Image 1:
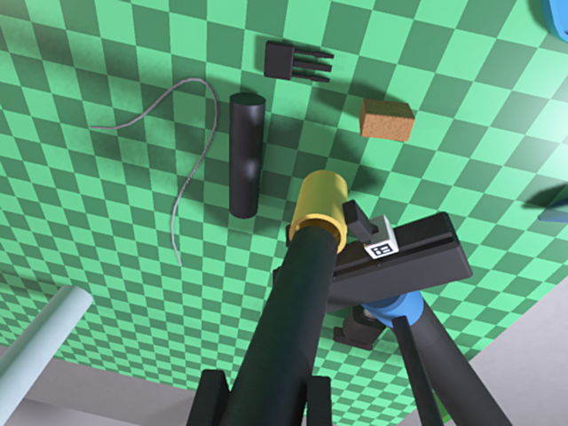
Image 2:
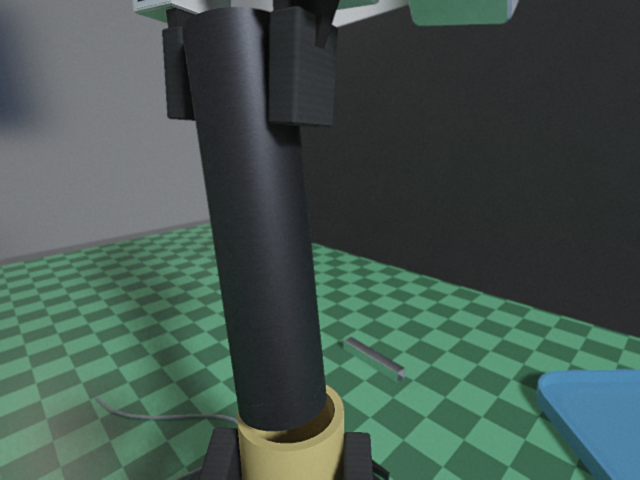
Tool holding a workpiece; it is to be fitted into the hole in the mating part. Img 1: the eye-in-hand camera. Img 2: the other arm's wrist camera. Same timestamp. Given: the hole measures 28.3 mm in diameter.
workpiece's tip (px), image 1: x=314, y=245
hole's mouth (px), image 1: x=317, y=237
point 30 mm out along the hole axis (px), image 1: x=311, y=273
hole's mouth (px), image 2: x=291, y=409
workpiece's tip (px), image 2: x=283, y=400
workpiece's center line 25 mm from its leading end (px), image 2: x=274, y=326
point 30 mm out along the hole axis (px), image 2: x=287, y=323
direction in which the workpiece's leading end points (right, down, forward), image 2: [0.09, 0.98, 0.17]
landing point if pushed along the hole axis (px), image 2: x=283, y=412
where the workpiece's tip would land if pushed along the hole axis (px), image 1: x=315, y=240
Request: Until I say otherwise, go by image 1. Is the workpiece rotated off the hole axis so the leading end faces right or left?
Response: right
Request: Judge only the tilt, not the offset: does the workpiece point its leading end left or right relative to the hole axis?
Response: right
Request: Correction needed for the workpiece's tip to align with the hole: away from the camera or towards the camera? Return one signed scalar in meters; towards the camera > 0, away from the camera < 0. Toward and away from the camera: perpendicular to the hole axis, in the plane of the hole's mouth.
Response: 0.0025
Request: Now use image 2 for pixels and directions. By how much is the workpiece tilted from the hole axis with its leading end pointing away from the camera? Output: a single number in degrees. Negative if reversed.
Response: -4
